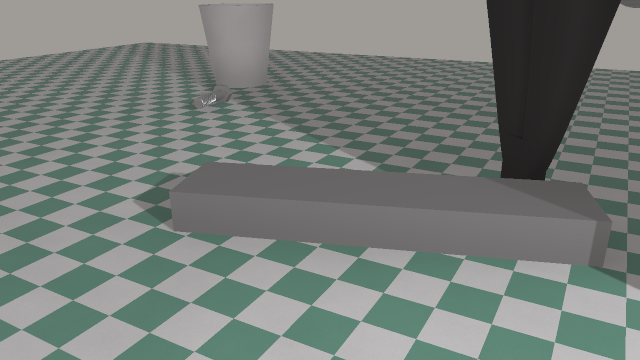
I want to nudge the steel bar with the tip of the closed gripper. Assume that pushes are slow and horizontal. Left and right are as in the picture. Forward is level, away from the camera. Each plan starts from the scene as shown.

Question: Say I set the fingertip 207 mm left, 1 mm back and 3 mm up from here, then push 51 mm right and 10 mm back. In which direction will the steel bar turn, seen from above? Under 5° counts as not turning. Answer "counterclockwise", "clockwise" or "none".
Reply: none

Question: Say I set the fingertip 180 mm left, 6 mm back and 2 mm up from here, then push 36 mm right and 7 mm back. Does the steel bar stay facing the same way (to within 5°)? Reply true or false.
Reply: true

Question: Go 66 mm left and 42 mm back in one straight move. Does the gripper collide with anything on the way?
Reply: Yes

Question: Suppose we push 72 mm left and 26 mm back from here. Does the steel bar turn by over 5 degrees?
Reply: Yes.

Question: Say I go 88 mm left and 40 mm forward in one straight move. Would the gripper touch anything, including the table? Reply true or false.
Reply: false

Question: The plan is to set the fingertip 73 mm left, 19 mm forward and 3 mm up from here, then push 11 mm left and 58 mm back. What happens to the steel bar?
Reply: It slides, and turns counterclockwise by about 25° (seen from above).

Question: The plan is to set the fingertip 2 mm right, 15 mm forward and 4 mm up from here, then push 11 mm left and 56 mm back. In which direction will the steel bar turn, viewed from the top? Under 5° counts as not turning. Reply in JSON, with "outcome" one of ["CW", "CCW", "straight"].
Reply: {"outcome": "CW"}

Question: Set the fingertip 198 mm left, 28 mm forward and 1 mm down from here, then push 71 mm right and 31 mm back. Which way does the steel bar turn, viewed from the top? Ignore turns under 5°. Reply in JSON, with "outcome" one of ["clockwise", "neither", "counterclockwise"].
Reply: {"outcome": "neither"}

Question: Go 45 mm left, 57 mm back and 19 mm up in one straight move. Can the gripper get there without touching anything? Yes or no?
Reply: No
